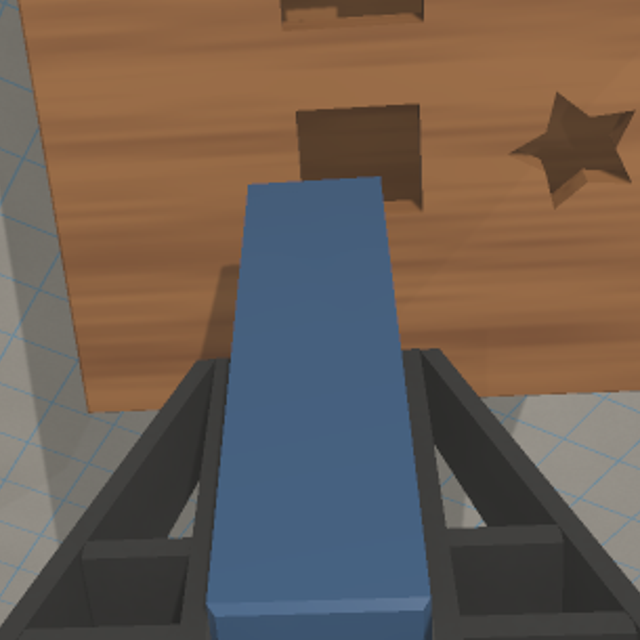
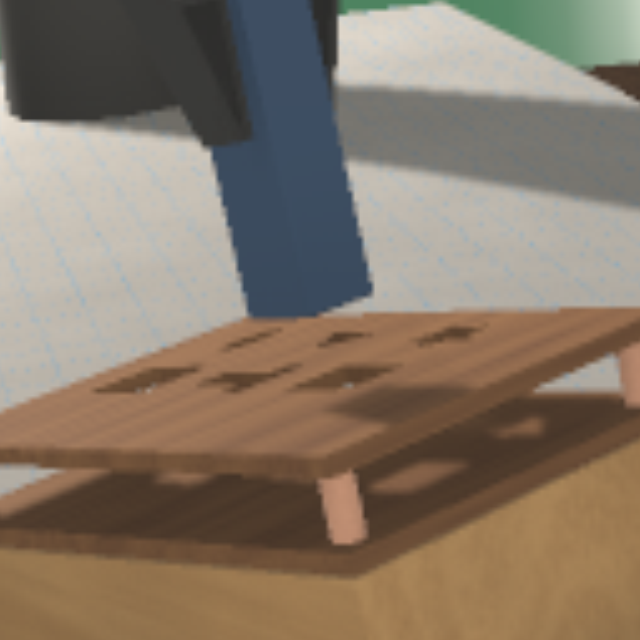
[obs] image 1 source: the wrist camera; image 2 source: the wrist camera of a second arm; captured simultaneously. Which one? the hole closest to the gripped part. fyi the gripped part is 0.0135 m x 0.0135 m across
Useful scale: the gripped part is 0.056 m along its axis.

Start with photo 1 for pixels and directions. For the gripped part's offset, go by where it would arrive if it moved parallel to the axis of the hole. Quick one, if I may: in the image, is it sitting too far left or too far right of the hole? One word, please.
left
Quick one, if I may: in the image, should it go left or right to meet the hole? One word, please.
right
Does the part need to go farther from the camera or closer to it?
Closer to the camera, by 2.1 mm.
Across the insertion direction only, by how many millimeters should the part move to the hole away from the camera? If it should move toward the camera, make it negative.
-2.1 mm
